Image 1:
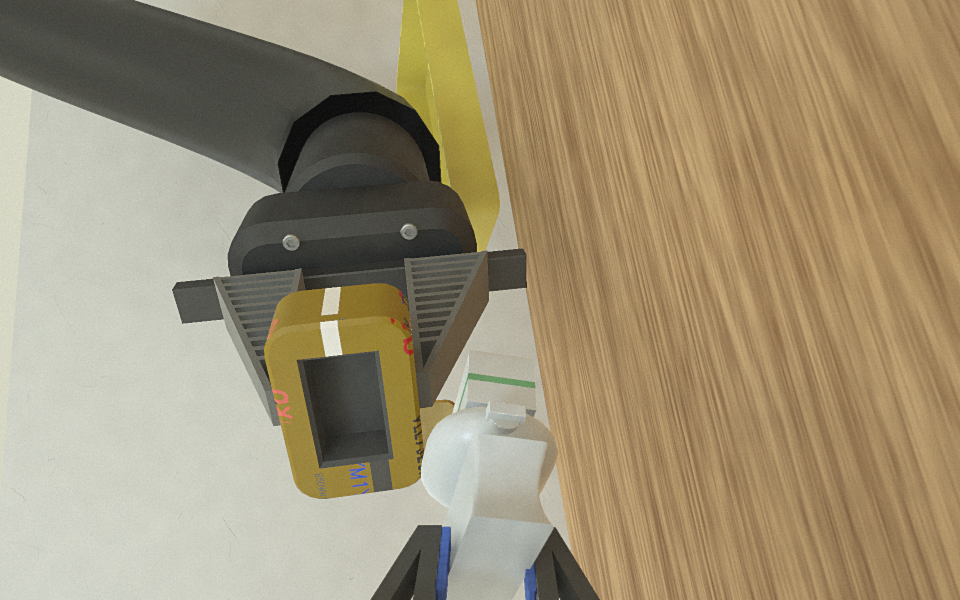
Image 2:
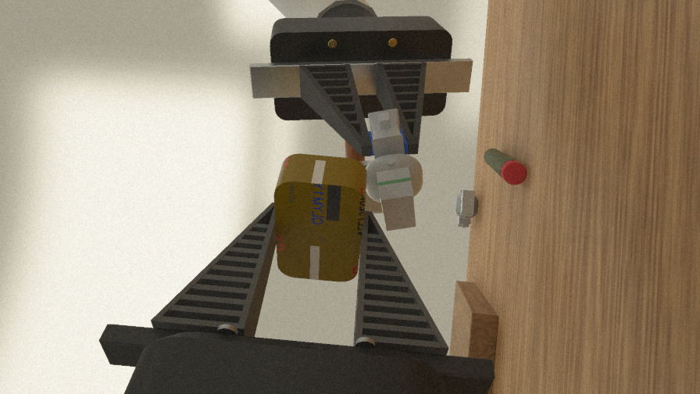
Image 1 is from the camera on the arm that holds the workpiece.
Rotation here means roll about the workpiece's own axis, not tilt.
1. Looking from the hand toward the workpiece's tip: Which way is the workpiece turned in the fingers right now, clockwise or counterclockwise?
Clockwise
